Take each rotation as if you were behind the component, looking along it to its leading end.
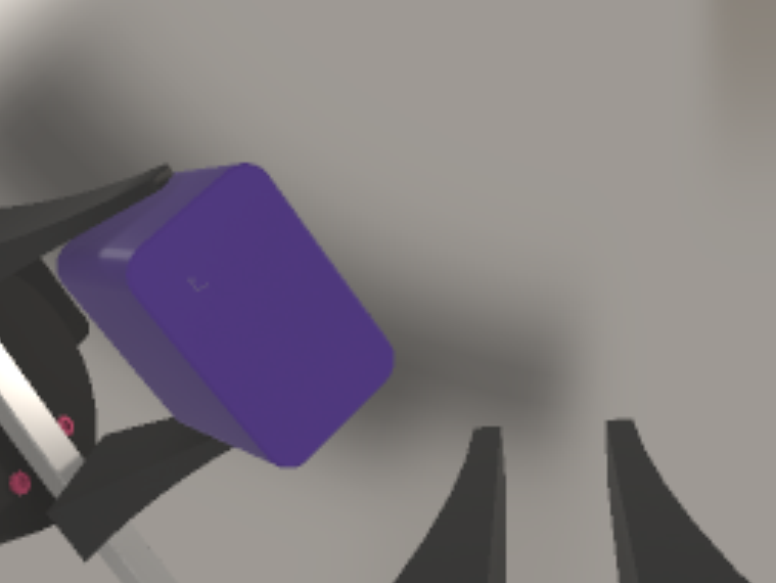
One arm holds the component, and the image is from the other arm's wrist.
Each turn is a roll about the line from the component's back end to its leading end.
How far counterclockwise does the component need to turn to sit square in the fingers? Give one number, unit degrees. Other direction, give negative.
5.7
